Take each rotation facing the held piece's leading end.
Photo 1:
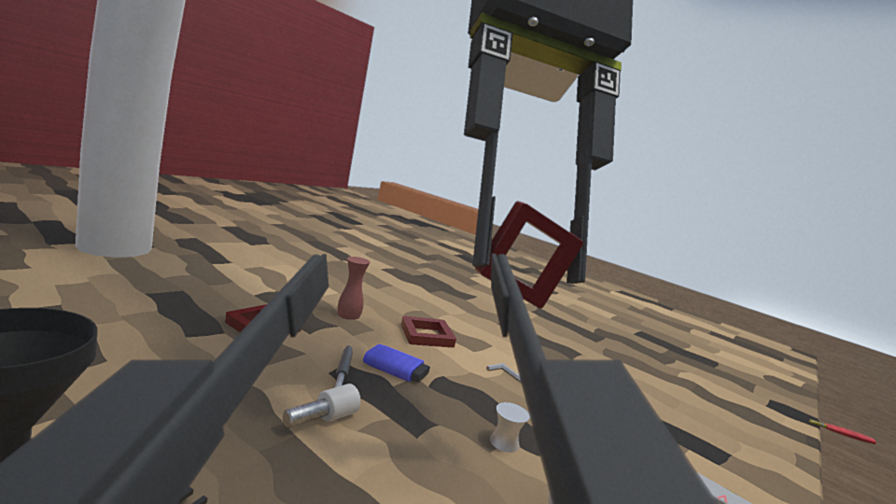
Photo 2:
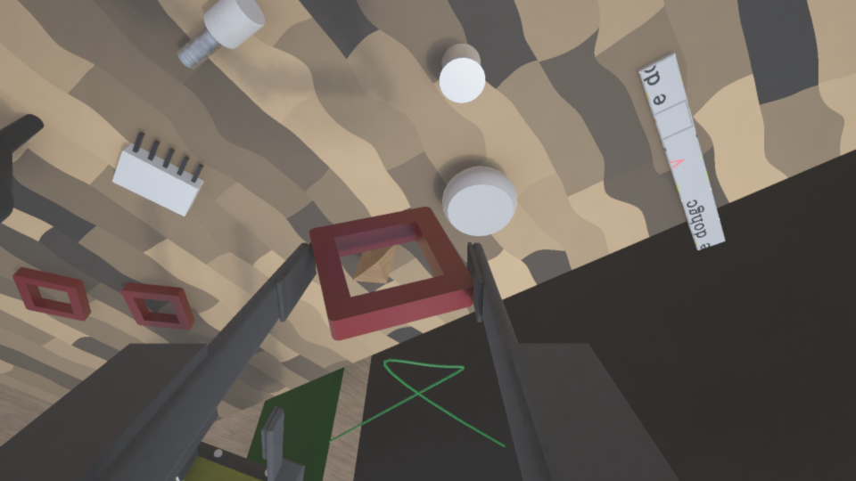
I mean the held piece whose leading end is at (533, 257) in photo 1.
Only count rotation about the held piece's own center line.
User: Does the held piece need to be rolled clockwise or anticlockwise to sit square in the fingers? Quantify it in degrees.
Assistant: 19° anticlockwise
